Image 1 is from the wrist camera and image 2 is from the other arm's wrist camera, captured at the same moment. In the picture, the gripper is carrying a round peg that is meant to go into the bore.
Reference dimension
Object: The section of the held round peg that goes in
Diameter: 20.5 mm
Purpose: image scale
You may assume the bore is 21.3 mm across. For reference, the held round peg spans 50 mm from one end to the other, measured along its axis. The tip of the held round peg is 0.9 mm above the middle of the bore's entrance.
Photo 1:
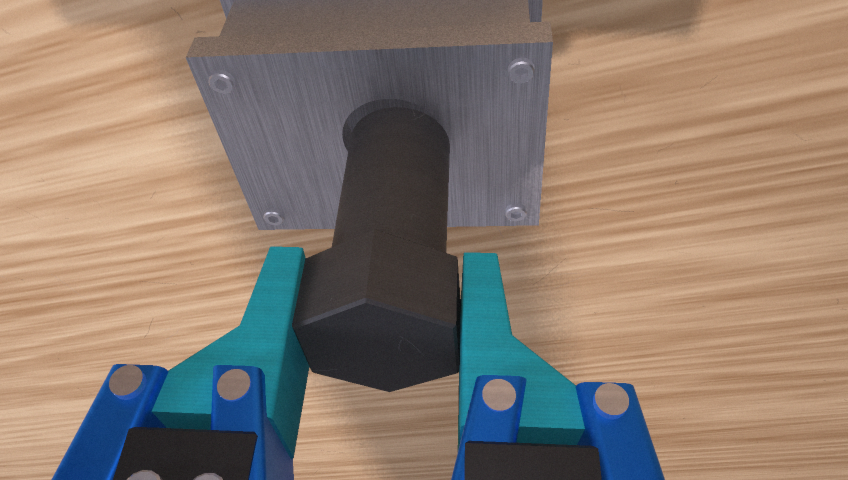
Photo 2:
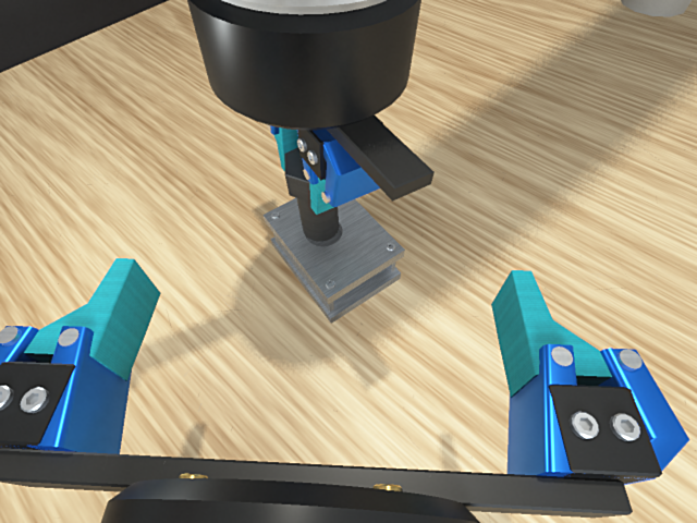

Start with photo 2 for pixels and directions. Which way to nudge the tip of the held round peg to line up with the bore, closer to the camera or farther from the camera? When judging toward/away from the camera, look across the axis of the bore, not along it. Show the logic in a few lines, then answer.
Photo 2: leading end at (321, 228), bore at (323, 231)
Photo 1: leading end at (400, 139), bore at (393, 139)
Let g be the gap along the axis, d the offset away from photo 2's camera, and s the offset to the right in photo 2
s ≈ -1.3 mm
In photo 2 it looks 1.5 mm out along the axis: 0.62 g + 0.78 d = 1.5
In photo 1 it looks 1.6 mm across the axis (right is positive): 0.96 d - 0.28 s = 1.6
Solving: g = 0.8 mm, d = 1.3 mm
Final answer: Closer

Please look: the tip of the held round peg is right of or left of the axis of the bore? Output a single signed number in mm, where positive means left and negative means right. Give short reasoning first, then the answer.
Leading end at (321, 228), bore at (323, 231)
Gap along the axis ≈ 0.9 mm
Pushed straight in, it lands at (321, 229)
Its miss has a component of 2.4 px left
Scale that way ≈ 1.77 px/mm
Offset = 2.4 / 1.77 = 1.4 mm
Final answer: 1.4

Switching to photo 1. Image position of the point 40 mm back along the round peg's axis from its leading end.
(384, 300)

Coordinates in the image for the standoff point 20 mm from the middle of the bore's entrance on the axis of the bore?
(385, 210)

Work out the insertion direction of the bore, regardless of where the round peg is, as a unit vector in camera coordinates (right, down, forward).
[0.05, -0.77, 0.63]

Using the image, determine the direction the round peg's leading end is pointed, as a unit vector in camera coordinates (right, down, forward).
[0.05, -0.77, 0.63]

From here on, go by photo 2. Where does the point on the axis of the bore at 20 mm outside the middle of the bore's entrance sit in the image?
(320, 207)

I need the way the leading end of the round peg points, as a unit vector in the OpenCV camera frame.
[0.03, 0.56, 0.83]

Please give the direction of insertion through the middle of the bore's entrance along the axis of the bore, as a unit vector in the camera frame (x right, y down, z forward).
[0.03, 0.56, 0.83]

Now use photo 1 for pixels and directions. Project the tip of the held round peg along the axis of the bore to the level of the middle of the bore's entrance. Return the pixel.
(401, 136)
